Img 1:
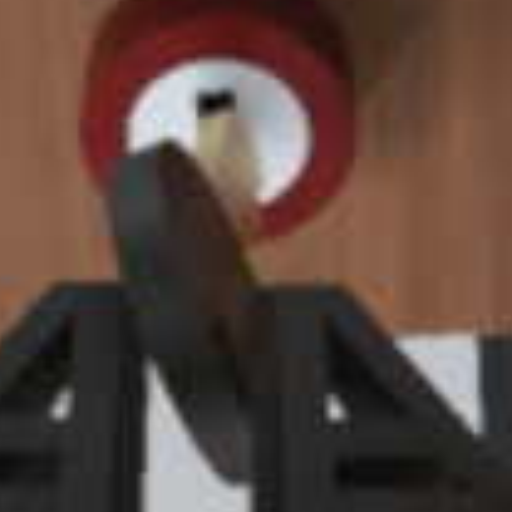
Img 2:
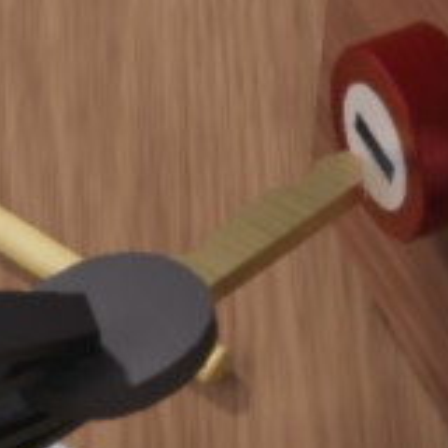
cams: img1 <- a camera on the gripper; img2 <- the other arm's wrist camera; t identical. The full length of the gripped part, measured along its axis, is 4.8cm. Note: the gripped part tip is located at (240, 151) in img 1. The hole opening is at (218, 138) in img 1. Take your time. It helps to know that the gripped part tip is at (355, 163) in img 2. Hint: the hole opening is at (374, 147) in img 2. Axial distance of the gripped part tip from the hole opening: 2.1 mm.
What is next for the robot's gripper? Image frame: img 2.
Tilt the gripped part's tail end 12° toward the top of the picture and 12° further from the camera, pivoting on its tip. Turn it 20° clockwise, as seen from its tail end. Shift the gripped part 1.0 mm toward the top of the picture and 1.5 mm nearer to the camera. Then push it straight in.
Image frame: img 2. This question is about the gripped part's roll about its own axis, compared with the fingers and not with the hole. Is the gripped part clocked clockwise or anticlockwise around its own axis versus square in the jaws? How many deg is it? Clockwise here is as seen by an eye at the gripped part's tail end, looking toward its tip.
anticlockwise, 25°
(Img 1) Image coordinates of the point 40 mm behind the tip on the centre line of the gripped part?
(201, 331)
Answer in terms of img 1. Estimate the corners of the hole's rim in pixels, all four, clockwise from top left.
(193, 91), (234, 88), (242, 184), (203, 186)
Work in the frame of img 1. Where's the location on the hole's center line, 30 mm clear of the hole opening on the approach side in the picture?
(215, 369)
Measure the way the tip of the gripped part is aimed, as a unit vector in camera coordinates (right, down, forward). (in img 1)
[0.06, -0.37, 0.93]
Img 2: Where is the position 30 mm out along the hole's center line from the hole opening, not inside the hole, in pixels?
(131, 236)
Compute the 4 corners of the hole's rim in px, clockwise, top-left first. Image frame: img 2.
(357, 108), (395, 167), (391, 186), (354, 128)
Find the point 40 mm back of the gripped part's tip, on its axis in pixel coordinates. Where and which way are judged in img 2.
(83, 350)
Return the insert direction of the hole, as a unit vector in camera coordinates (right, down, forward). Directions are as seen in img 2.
[0.91, -0.37, 0.18]
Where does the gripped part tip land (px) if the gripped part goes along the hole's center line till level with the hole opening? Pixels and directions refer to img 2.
(372, 157)
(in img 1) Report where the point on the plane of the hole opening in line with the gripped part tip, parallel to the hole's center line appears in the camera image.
(240, 137)
